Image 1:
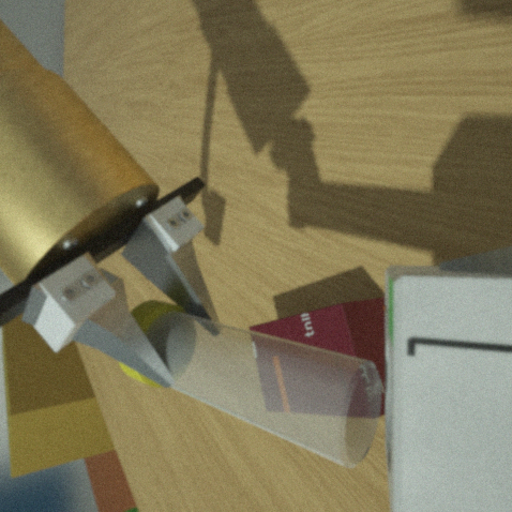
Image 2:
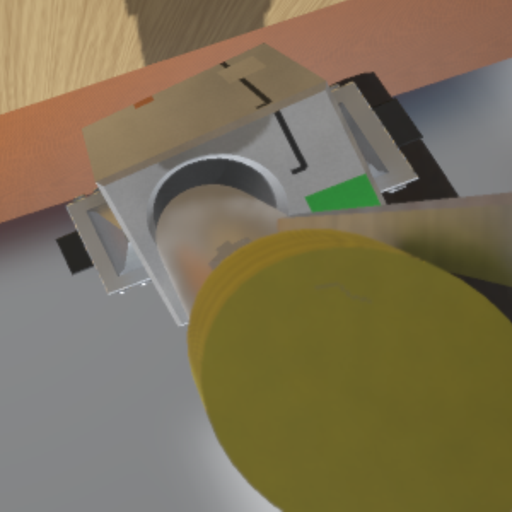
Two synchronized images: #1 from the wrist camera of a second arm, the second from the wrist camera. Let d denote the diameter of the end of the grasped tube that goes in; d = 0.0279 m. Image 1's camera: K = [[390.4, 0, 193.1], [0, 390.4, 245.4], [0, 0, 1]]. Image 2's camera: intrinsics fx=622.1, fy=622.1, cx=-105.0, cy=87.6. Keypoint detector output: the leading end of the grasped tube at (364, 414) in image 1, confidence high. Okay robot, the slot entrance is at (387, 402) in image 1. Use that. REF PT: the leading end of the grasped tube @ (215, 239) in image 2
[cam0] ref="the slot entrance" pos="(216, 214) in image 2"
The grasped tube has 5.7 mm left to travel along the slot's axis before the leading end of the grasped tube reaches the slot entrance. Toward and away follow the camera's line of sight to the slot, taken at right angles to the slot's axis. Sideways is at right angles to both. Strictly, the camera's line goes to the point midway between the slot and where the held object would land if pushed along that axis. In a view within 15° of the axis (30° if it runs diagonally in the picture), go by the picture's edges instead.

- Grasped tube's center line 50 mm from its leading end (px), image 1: (220, 364)
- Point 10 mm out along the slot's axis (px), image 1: (347, 396)
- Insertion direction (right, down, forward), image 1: [0.91, 0.00, -0.41]
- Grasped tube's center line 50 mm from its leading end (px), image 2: (268, 296)
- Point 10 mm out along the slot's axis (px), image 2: (228, 234)
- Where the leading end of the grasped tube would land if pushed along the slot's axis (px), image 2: (209, 228)
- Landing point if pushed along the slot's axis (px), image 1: (388, 418)
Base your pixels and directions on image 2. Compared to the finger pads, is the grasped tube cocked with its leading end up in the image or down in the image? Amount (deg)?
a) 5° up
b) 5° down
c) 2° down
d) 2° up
c
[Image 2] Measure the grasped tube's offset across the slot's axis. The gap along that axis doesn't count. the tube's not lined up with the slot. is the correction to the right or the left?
to the right
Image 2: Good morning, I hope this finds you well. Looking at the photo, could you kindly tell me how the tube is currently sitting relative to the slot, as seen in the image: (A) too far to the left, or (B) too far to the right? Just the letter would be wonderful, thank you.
A
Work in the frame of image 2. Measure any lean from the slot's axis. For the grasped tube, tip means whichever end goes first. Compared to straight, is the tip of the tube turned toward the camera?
No
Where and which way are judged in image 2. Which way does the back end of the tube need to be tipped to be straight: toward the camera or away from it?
The back end needs to be tipped away from the camera.
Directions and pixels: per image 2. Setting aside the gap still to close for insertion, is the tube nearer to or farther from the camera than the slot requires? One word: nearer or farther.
farther
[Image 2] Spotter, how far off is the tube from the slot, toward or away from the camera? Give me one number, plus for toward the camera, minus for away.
-2.9 mm
